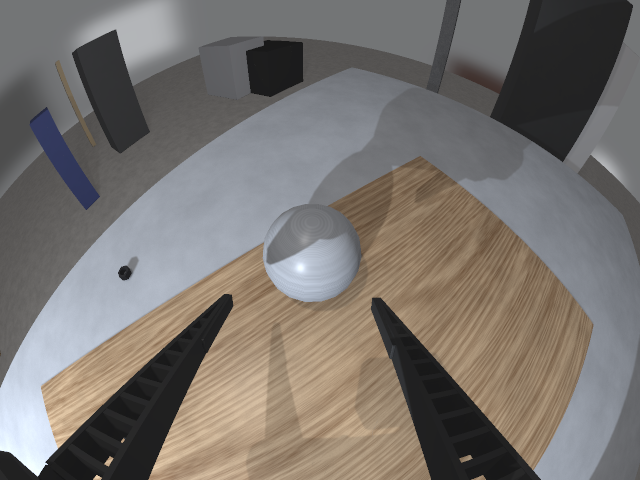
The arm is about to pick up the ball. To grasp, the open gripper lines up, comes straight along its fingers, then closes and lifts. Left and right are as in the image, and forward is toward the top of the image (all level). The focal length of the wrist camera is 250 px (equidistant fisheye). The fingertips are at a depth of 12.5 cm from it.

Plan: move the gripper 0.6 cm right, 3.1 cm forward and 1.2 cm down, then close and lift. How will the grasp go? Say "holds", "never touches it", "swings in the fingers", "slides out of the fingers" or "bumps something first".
slides out of the fingers

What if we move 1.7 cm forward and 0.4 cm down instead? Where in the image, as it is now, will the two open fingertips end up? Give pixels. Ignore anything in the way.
[239, 275] and [367, 278]

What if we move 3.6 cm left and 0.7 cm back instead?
[173, 306] and [302, 316]

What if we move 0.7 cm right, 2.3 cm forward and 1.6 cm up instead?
[244, 247] and [386, 250]
